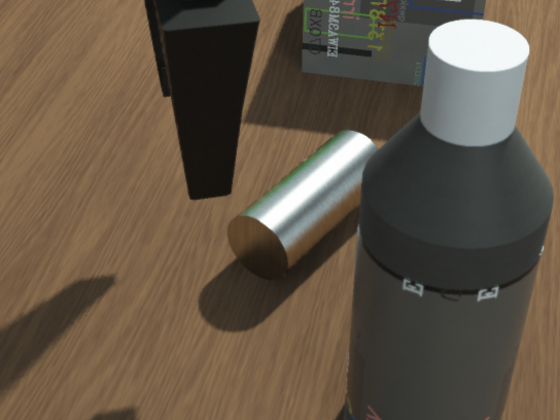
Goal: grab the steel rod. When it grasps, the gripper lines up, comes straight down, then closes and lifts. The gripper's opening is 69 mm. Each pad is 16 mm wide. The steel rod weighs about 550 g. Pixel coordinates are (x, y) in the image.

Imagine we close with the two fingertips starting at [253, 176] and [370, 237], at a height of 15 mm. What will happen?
It's held firmly, and lifts cleanly.
